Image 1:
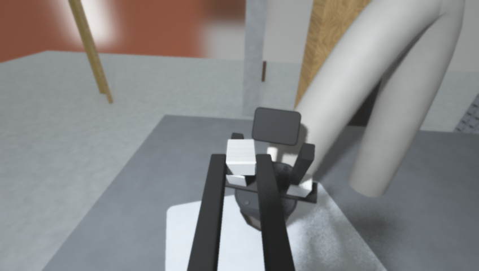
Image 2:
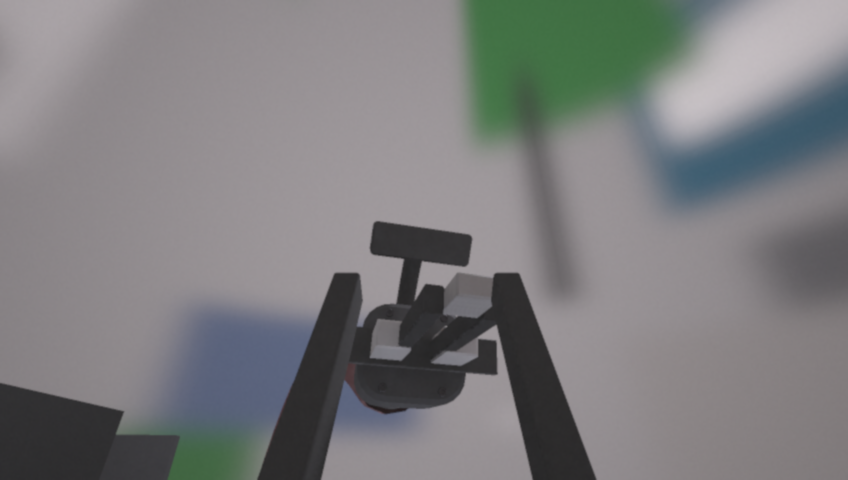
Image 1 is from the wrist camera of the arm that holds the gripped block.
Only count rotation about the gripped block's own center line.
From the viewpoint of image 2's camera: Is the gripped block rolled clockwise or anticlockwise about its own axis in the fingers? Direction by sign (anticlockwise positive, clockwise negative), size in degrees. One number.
0.0

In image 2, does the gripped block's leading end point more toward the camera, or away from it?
toward
